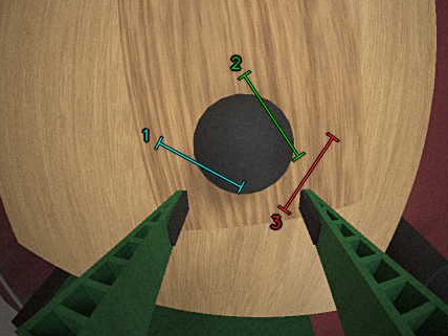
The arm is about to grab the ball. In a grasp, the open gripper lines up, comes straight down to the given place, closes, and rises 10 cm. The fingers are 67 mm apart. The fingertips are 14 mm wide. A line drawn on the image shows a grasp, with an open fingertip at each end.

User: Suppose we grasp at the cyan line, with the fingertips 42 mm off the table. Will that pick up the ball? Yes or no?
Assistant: No
